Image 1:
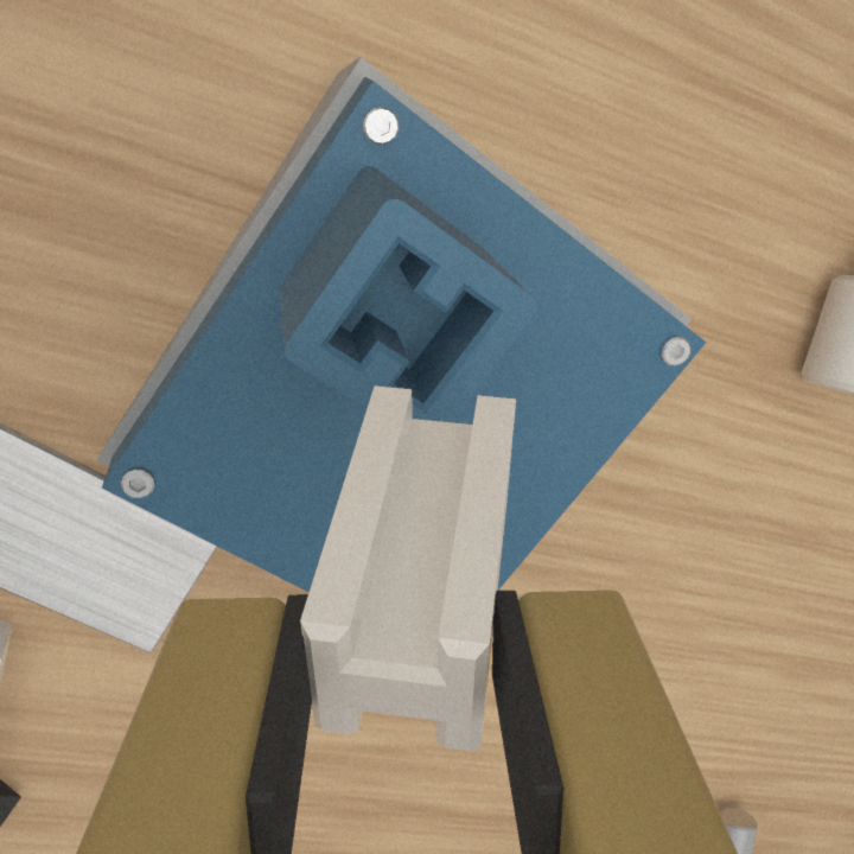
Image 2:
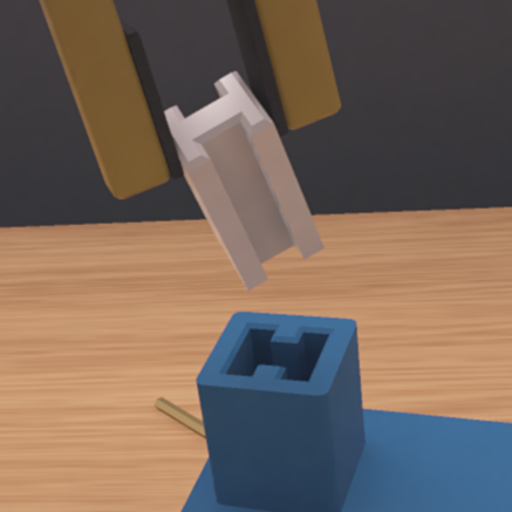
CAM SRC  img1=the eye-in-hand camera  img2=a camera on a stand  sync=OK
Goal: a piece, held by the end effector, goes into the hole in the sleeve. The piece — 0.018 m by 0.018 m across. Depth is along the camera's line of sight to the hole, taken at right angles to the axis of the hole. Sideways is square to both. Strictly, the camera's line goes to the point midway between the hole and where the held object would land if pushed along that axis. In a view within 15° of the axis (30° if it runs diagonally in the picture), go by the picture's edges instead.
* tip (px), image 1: [444, 440]
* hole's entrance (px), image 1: [412, 328]
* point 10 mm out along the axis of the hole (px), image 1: [422, 348]
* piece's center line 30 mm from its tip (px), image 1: [408, 620]
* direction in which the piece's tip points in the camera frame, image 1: [0.14, -0.63, 0.76]
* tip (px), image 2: [270, 245]
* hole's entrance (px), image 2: [277, 350]
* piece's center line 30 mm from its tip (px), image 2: [226, 150]
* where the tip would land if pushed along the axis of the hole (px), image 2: [284, 364]
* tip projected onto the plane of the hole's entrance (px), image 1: [409, 362]

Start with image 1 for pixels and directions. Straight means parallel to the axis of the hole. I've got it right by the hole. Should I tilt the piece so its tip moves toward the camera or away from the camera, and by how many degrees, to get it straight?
Tip away from the camera, 7°

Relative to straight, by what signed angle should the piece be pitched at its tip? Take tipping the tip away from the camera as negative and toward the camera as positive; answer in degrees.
-7°

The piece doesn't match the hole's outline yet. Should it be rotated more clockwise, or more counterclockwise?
It should be rotated more clockwise.

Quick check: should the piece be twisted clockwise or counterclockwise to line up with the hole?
clockwise

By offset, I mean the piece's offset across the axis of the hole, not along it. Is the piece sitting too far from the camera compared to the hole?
Yes

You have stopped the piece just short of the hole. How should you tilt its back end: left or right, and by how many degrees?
Right, 22°

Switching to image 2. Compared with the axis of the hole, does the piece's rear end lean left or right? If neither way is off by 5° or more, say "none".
left

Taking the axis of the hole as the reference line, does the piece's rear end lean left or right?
left
